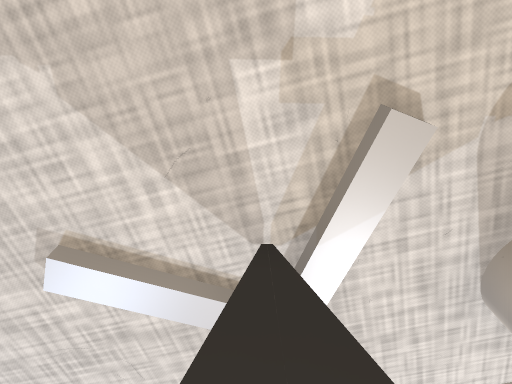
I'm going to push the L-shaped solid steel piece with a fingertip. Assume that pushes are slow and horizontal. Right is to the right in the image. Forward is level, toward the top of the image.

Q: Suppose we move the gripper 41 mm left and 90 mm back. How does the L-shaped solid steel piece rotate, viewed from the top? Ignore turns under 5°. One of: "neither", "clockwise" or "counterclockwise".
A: neither

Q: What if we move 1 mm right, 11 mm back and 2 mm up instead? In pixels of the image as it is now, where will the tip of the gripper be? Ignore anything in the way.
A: [268, 272]
